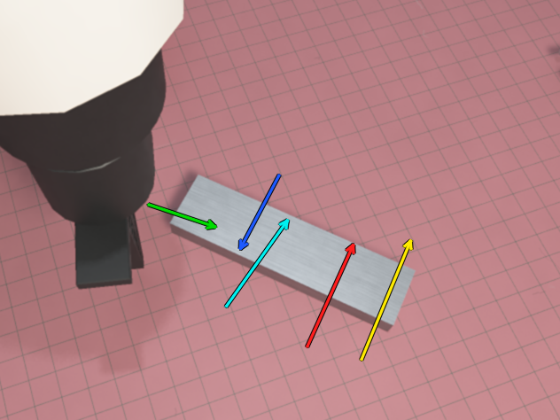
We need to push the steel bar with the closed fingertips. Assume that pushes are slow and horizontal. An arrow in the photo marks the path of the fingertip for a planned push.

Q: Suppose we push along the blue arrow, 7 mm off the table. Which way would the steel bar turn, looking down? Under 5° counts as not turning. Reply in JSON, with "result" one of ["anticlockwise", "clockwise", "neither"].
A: {"result": "anticlockwise"}
